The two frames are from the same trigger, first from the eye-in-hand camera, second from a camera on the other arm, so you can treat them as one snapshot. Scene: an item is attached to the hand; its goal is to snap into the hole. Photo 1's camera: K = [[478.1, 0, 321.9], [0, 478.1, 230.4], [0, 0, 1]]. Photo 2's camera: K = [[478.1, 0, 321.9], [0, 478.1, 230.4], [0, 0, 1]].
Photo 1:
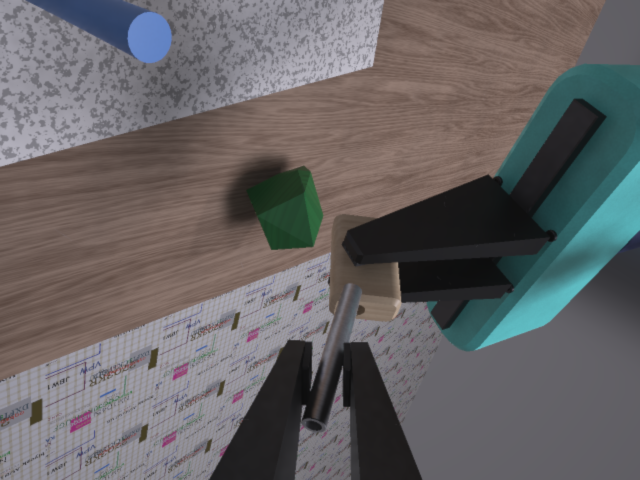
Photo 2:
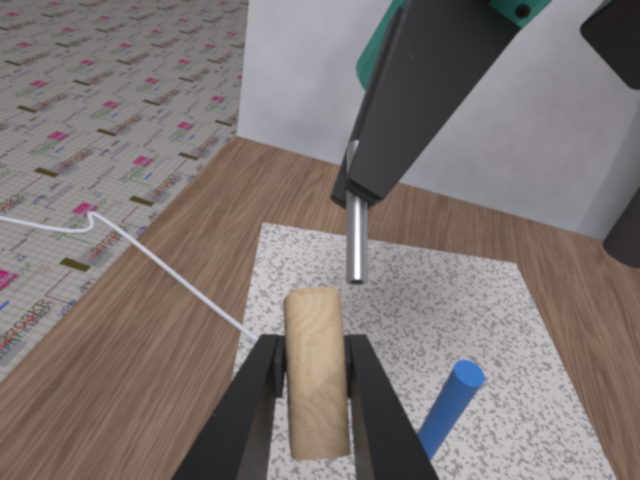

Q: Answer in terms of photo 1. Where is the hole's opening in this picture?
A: [355, 310]
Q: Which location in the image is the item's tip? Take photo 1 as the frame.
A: [352, 290]
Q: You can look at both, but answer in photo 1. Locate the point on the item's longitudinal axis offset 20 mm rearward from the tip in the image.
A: [338, 339]
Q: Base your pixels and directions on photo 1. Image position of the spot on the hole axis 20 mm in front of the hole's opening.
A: [355, 362]
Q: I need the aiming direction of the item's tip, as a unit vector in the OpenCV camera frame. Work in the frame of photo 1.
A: [0.25, -0.60, 0.76]
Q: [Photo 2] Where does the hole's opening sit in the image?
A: [309, 292]
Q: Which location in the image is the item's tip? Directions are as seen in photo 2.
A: [356, 282]
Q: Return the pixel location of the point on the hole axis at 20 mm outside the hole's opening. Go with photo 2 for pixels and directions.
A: [305, 221]
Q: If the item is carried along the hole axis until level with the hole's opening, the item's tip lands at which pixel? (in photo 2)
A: [357, 290]
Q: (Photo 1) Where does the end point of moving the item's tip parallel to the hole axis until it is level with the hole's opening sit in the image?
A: [352, 284]
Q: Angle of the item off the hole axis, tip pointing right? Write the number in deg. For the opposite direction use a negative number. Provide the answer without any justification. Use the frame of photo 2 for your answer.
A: -5
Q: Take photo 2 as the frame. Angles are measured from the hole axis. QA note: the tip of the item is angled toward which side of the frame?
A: Left
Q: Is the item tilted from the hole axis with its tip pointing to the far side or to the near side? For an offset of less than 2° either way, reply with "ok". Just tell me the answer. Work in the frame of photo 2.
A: Near side
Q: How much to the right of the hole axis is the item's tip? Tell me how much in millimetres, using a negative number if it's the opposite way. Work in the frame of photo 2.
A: 13.6
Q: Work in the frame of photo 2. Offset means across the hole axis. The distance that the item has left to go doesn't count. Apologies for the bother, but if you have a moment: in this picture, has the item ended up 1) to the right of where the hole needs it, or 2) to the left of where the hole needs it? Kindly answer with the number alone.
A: 1
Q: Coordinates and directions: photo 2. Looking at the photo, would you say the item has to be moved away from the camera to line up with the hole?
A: No
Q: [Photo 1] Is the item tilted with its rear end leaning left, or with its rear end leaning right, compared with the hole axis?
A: Left
